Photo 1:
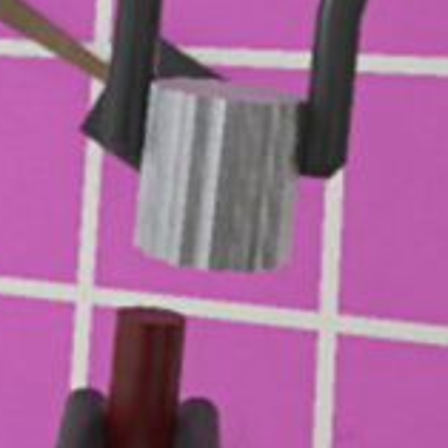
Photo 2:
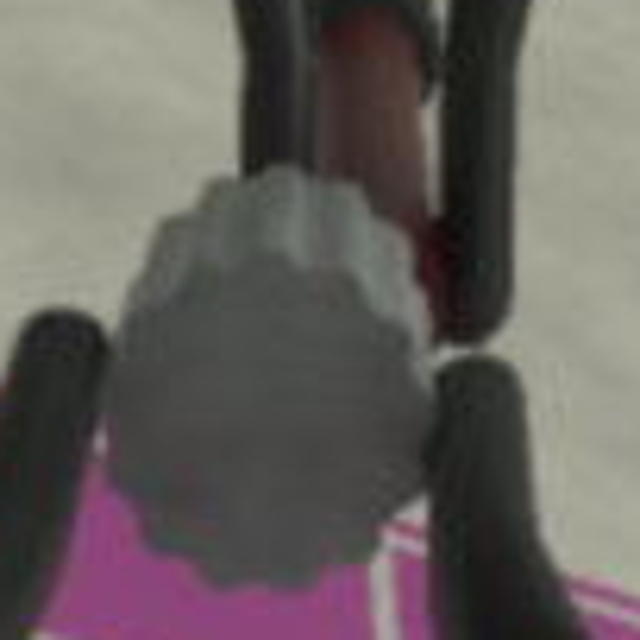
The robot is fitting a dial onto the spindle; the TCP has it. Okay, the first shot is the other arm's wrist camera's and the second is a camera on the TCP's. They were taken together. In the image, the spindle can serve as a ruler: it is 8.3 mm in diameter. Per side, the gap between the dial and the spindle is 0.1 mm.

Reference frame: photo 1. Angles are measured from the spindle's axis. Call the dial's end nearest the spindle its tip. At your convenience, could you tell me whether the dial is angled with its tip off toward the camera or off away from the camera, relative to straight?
Away

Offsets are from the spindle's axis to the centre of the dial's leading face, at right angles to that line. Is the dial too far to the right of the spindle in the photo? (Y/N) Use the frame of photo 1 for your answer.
Y

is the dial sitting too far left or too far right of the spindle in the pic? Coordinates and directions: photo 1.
too far right

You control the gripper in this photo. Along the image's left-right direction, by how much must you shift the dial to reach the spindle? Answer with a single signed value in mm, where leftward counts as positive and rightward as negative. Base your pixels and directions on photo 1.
+6.1 mm

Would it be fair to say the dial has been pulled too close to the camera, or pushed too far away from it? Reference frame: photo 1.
pulled

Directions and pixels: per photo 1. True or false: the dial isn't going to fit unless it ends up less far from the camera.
False

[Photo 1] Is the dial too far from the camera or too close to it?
Too close to the camera, by 3.3 mm.
